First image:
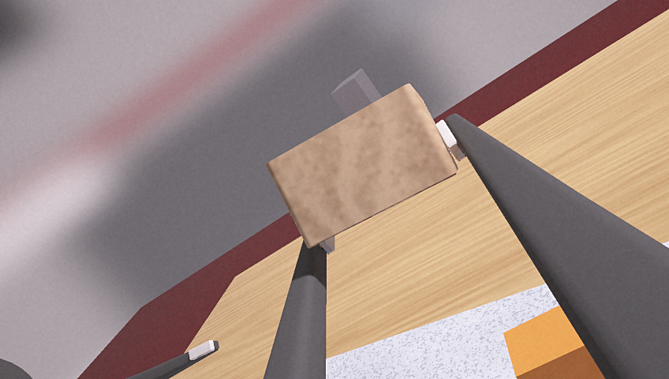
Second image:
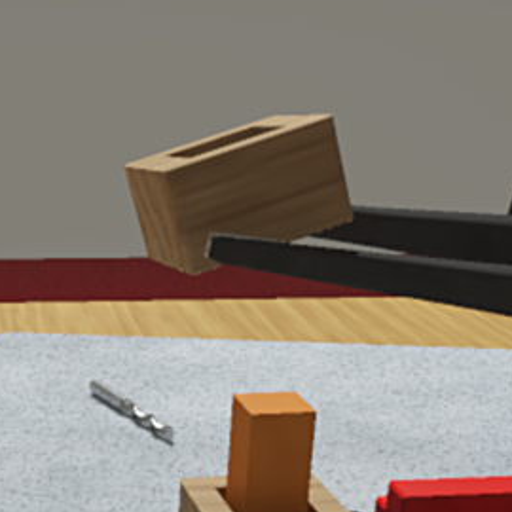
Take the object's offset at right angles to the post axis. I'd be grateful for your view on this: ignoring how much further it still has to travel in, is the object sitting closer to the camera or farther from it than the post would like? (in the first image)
farther
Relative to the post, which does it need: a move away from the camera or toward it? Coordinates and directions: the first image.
toward
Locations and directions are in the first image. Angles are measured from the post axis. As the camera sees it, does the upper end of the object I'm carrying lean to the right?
Yes
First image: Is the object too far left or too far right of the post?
left
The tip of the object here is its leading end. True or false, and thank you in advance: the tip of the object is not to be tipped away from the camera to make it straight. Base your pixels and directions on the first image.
False
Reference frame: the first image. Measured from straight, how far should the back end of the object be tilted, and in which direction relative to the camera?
15°, toward the camera
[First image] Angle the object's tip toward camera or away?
away
